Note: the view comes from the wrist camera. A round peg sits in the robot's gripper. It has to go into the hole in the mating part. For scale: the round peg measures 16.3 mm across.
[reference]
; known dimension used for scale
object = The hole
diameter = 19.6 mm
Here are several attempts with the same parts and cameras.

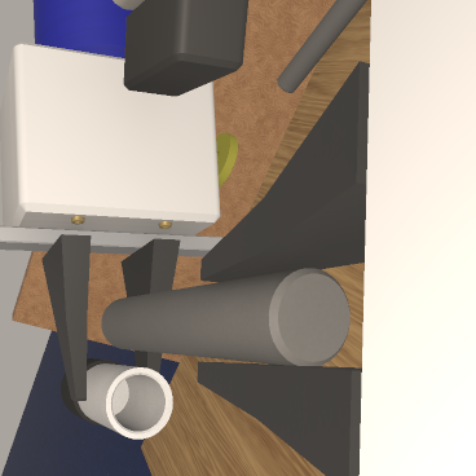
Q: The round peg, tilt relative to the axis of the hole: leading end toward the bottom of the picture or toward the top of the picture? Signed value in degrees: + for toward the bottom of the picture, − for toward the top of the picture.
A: -1
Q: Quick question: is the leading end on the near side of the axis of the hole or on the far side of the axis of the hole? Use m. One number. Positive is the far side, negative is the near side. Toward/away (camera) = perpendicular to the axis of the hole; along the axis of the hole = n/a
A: -0.0118
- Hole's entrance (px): x=140, y=403
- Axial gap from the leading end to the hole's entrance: 0.0096 m

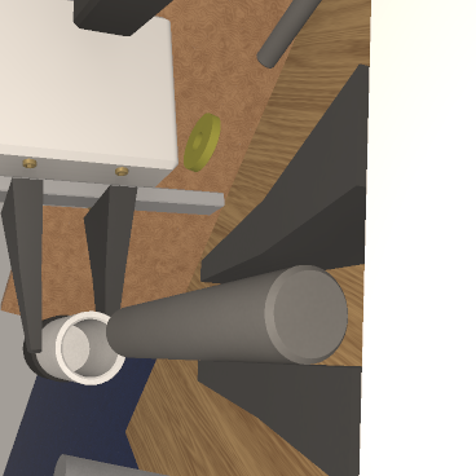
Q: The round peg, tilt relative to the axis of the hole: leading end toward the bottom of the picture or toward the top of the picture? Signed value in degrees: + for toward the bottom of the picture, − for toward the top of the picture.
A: 0
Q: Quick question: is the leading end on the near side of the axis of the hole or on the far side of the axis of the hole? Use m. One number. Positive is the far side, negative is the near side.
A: 0.0099
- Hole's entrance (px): x=91, y=348
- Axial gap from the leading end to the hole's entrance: 0.0105 m

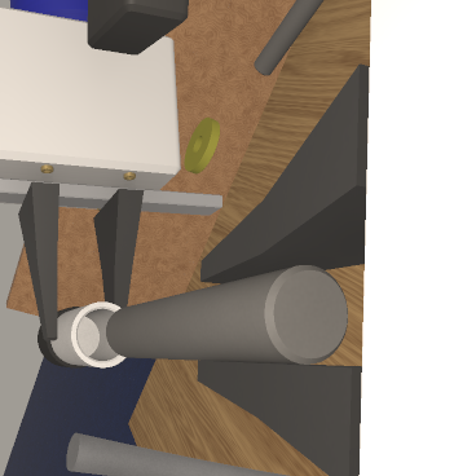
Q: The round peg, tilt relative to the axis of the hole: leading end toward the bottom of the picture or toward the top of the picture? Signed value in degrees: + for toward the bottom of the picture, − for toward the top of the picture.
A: 0
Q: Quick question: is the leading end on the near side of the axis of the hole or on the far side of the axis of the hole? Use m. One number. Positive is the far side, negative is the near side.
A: 0.0000
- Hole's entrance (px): x=103, y=334
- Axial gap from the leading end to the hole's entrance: 0.0286 m

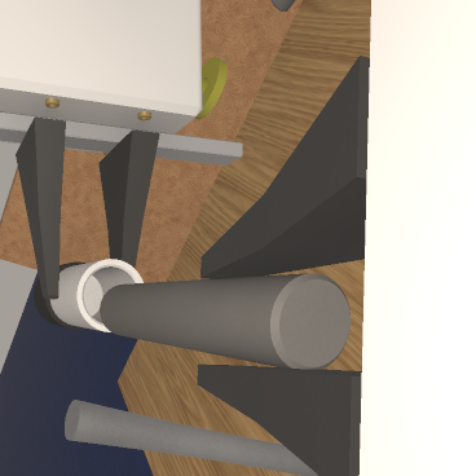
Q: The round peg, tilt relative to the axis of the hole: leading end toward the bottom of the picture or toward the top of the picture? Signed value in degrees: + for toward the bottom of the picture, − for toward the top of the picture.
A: 0
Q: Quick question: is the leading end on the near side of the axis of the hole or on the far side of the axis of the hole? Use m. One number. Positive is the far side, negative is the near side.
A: 0.0001
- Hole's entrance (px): x=112, y=295
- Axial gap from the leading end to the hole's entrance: 0.0103 m

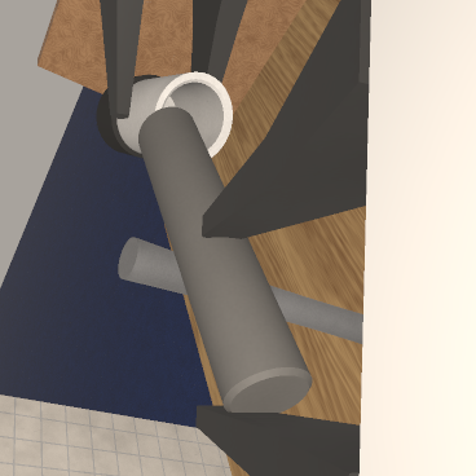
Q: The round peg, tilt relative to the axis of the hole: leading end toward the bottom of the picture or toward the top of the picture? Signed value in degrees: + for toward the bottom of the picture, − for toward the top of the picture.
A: -28
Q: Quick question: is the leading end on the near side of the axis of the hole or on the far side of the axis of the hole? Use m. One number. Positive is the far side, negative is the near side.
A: -0.0102
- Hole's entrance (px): x=194, y=119
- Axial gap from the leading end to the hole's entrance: 0.0054 m

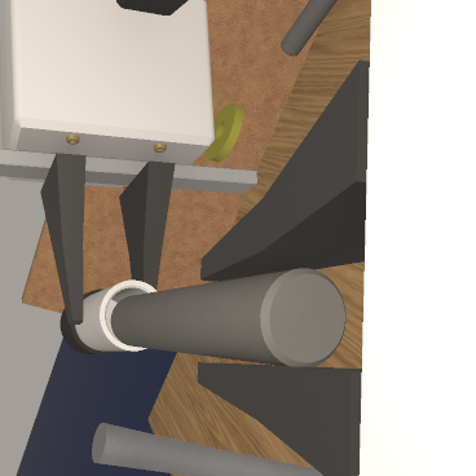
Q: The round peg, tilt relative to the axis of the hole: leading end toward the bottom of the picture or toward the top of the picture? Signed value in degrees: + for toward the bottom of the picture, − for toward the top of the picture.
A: -3
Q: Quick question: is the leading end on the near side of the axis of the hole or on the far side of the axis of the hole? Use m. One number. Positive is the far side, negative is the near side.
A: -0.0046
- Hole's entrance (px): x=133, y=315
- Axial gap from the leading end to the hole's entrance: 0.0126 m

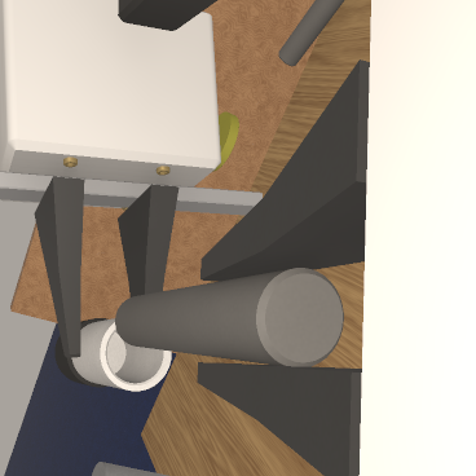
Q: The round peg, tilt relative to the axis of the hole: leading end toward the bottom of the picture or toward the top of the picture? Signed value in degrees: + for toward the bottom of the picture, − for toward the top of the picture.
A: -3
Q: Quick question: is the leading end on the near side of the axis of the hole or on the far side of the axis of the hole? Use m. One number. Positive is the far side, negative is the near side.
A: 0.0012
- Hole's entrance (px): x=136, y=353
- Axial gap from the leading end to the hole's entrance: 0.0006 m

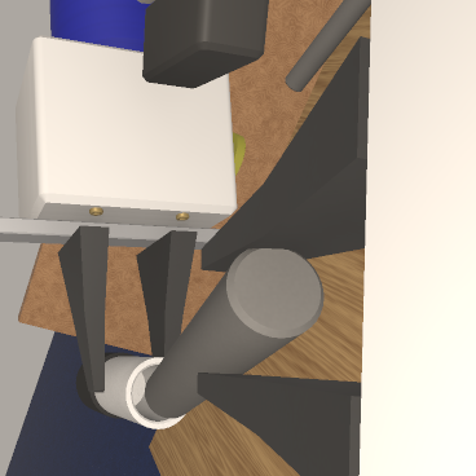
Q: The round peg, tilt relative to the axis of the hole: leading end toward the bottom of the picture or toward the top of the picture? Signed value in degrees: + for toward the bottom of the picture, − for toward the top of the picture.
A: 13
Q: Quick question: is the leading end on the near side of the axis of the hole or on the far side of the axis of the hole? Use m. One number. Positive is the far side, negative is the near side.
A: -0.0019
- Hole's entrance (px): x=159, y=393
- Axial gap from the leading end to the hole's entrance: 0.0122 m
